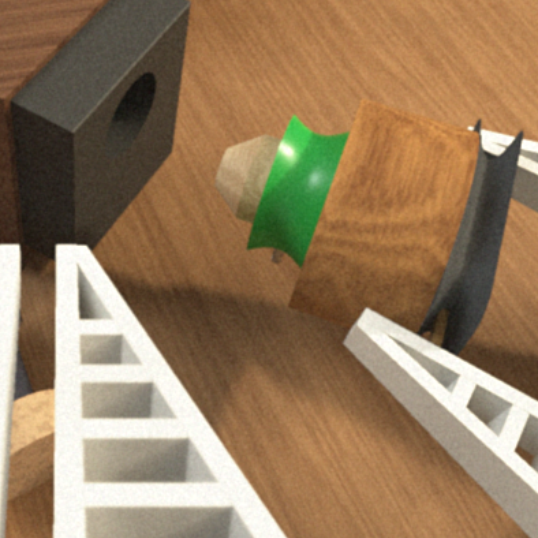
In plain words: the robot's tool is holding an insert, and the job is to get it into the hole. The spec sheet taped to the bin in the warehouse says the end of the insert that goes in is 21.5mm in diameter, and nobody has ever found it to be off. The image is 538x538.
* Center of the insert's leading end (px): (221, 167)
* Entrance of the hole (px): (131, 115)
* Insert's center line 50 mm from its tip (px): (428, 234)
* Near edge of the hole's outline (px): (116, 108)
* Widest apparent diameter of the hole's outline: 95 px
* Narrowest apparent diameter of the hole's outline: 32 px
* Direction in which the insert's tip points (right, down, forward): [-0.91, -0.32, 0.27]
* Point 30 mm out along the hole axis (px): (234, 166)
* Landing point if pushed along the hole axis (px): (127, 120)
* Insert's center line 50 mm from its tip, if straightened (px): (417, 263)
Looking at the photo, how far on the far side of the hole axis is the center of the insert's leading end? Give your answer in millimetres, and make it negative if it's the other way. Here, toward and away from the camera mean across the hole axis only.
-1
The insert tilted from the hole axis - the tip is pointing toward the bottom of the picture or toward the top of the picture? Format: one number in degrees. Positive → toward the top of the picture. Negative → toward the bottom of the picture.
-8.2
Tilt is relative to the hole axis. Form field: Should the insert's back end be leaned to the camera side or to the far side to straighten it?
The back end should be leaned 6.2° to the camera side.
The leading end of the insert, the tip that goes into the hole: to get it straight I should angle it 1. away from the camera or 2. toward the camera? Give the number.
1
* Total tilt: 10.3°
